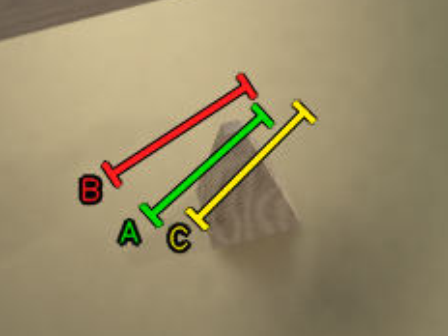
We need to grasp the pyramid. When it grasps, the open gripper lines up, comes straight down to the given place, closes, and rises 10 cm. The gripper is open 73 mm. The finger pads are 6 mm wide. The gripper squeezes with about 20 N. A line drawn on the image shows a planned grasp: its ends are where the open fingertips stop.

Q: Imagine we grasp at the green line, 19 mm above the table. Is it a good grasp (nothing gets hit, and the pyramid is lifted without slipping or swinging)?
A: No.
